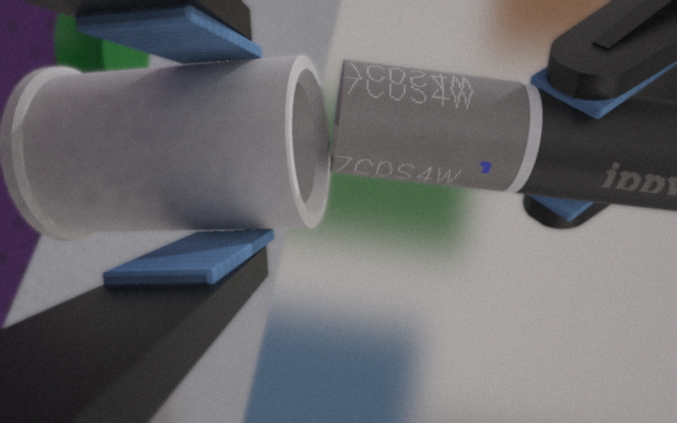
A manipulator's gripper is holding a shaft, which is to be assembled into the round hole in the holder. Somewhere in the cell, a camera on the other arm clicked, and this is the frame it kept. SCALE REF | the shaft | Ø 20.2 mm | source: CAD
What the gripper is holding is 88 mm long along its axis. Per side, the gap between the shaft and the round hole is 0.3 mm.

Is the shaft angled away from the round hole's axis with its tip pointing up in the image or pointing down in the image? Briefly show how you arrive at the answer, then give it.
Tip at [337, 116]
50 mm back along its center line: [604, 148]
If it were straight, that would be at [638, 98]
The difference has a component of 50.1 px down in the image
At about 5.8 px/mm, that's 50.1 / 5.8 = 8.6 mm
Its back end leans asin(8.6 / 50) = 10° that way, so its tip points up in the image
=> up
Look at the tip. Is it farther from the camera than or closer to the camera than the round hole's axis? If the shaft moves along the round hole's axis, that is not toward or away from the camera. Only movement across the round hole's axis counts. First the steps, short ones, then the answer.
Tip at [337, 116], round hole at [312, 142]
Gap along the axis ≈ 3.2 mm
Pushed straight in, it lands at [319, 117]
Its miss has a component of 8.8 px farther from the camera
Scale that way ≈ 1.33 px/mm
Offset = 8.8 / 1.33 = 6.6 mm
=> farther
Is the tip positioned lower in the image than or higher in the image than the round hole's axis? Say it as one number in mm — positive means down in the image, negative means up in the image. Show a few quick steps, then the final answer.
Tip at [337, 116], round hole at [312, 142]
Gap along the axis ≈ 3.2 mm
Pushed straight in, it lands at [319, 117]
Its miss has a component of 24.8 px up in the image
Scale that way ≈ 5.74 px/mm
Offset = 24.8 / 5.74 = 4.3 mm
=> -4.3
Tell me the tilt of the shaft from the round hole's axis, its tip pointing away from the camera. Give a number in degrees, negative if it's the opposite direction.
-14
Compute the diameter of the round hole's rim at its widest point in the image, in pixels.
123
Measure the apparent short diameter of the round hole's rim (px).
29
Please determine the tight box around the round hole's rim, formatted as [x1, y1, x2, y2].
[295, 81, 325, 203]
